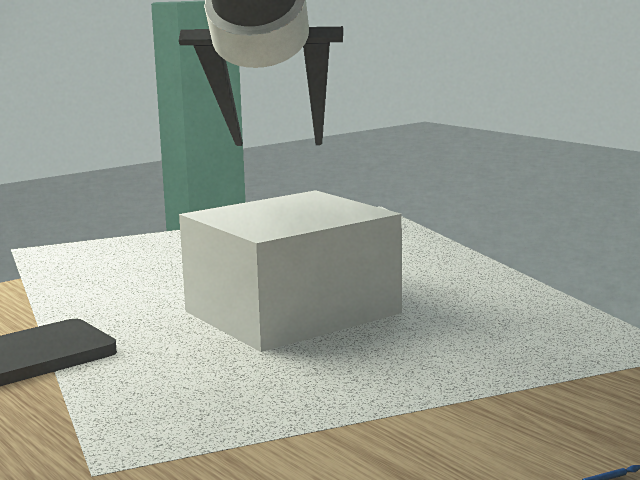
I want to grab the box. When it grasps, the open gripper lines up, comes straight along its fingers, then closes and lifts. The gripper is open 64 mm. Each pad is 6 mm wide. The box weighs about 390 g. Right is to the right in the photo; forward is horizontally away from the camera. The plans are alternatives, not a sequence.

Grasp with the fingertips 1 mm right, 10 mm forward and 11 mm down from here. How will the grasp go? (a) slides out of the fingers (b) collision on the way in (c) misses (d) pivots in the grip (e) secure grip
c

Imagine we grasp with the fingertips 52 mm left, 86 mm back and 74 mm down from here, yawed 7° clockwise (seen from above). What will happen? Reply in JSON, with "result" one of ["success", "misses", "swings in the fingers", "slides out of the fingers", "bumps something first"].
{"result": "bumps something first"}

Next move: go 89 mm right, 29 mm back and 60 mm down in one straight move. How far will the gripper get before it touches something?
About 98 mm

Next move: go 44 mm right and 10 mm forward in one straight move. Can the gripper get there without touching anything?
Yes
